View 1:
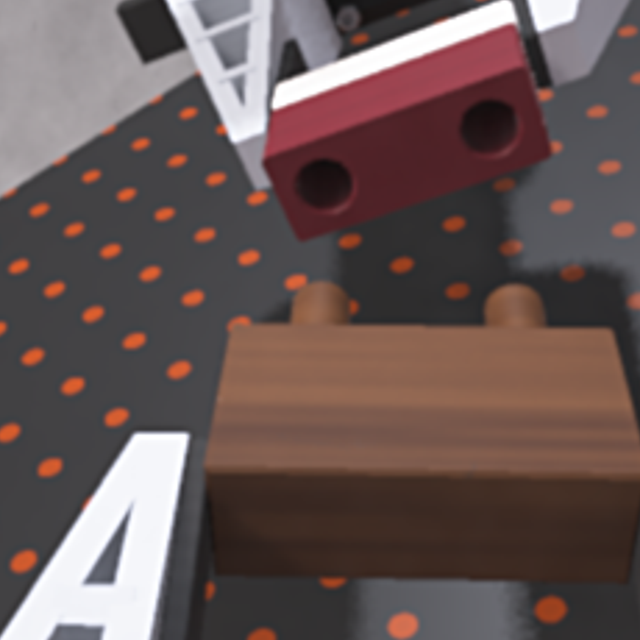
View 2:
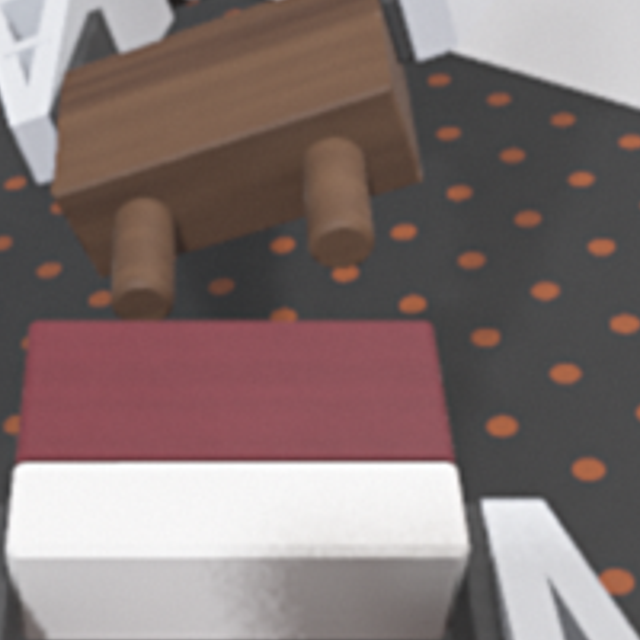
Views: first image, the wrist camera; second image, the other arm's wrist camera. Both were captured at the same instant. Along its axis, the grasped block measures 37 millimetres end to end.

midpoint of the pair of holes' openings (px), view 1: (406, 158)
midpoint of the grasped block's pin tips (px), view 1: (417, 305)
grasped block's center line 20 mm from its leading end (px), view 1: (420, 411)
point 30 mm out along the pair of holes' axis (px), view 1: (408, 284)
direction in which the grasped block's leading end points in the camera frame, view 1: [0.02, -0.60, 0.80]
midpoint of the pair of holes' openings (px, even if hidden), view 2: (229, 373)
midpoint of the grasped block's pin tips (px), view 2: (240, 278)
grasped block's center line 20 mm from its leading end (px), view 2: (235, 155)
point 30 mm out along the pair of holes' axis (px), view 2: (223, 160)
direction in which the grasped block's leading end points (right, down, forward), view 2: [0.00, 0.77, -0.64]
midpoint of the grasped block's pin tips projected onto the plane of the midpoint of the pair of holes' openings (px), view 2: (245, 434)
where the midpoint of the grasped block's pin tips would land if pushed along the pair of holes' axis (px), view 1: (415, 216)
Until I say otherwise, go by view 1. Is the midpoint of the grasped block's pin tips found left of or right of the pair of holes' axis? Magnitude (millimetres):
1 mm right
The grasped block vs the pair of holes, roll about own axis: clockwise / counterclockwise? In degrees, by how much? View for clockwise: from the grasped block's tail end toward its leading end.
21.5° clockwise
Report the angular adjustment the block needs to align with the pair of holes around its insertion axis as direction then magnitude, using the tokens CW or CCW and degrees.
CCW 21.5
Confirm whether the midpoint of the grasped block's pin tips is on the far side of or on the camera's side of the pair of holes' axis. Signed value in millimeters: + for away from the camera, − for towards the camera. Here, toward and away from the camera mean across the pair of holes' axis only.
8
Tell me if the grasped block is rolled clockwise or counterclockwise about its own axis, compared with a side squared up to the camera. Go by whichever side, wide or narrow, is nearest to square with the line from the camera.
clockwise
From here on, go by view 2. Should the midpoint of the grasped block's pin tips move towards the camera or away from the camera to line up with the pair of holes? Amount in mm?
8 mm towards
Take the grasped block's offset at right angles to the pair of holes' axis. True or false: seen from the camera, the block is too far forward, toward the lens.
False
